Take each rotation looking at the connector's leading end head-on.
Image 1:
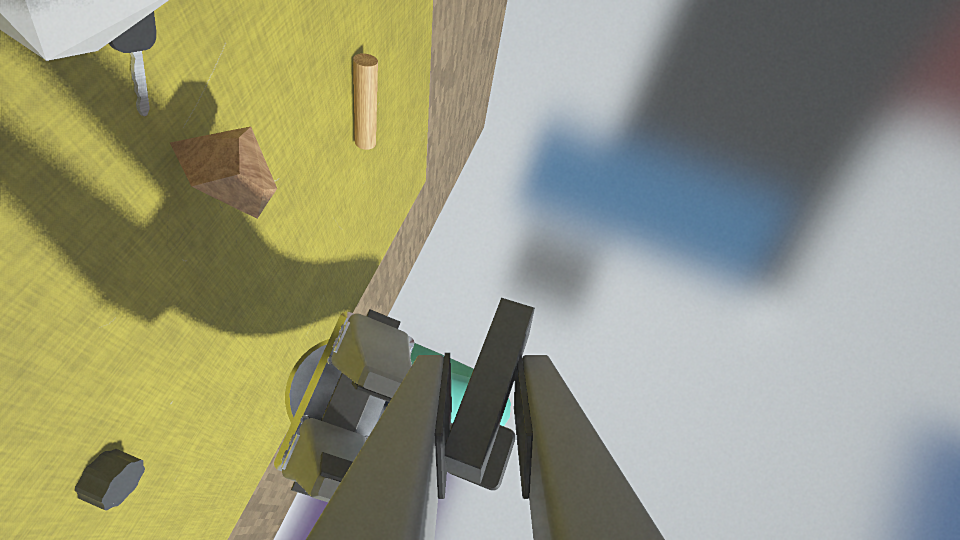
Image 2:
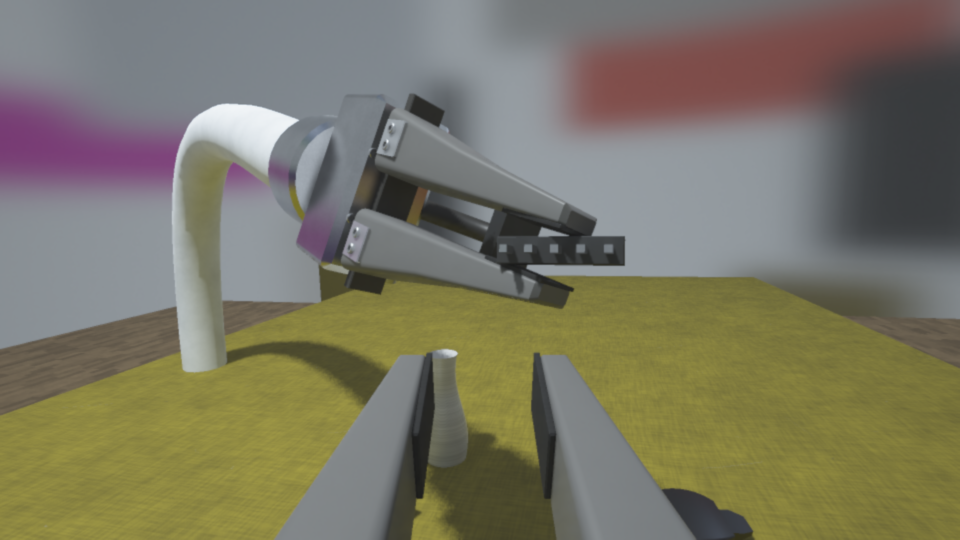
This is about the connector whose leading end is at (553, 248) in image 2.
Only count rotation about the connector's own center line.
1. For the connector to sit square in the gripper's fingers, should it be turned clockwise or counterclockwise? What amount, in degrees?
Clockwise, 20 deg

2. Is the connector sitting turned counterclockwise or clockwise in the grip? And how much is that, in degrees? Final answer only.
Counterclockwise, 20 deg
